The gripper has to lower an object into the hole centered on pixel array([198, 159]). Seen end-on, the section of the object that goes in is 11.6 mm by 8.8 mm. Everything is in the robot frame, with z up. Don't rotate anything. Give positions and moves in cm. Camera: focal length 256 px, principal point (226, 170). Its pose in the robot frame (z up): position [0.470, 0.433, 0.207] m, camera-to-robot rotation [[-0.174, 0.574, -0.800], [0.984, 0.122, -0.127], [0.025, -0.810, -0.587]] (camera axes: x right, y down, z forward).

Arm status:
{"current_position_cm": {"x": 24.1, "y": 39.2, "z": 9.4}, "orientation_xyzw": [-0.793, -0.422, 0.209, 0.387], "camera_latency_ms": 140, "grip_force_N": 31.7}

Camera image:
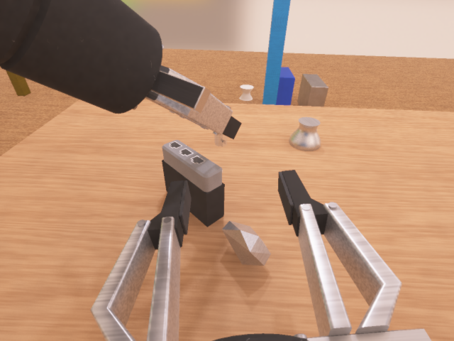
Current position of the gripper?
{"x": 24.1, "y": 39.2, "z": 9.4}
